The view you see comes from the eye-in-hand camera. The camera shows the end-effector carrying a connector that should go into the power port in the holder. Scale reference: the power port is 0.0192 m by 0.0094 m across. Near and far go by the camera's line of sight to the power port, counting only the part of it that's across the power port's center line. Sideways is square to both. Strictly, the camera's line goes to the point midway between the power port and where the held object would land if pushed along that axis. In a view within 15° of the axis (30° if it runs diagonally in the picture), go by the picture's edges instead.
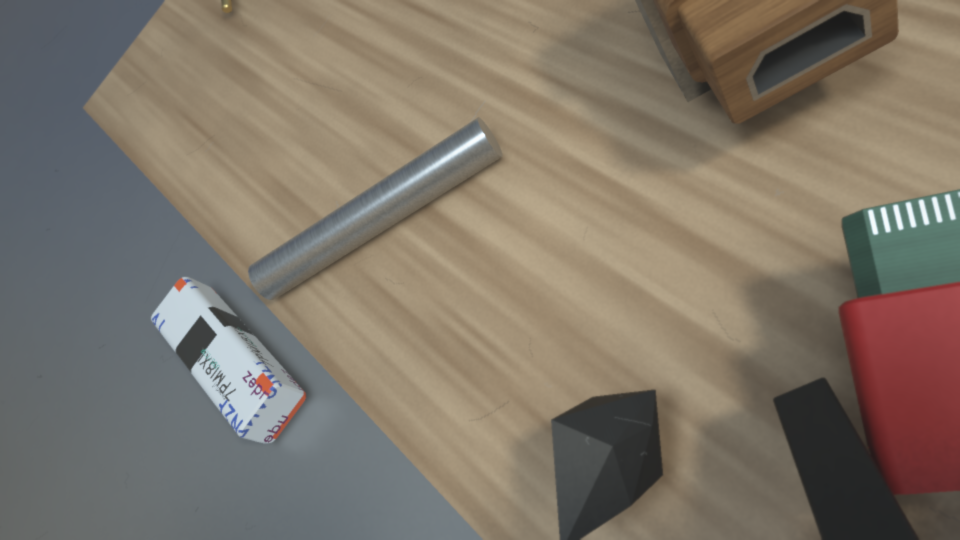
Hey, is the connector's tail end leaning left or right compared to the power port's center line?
Left
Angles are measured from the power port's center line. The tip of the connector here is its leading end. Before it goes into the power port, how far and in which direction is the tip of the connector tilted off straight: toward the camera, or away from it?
12° toward the camera
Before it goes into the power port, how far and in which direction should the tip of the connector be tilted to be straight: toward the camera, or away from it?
12° away from the camera
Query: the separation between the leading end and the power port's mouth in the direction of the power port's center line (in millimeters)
33
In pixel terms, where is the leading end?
(910, 204)
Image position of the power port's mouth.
(807, 49)
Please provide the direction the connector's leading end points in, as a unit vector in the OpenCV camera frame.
[-0.12, -0.97, 0.19]
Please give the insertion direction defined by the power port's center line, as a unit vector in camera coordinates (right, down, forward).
[-0.26, -0.81, 0.52]
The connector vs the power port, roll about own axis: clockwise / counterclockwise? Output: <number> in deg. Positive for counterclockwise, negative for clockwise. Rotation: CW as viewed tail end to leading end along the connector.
0
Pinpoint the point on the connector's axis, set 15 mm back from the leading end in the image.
(935, 305)
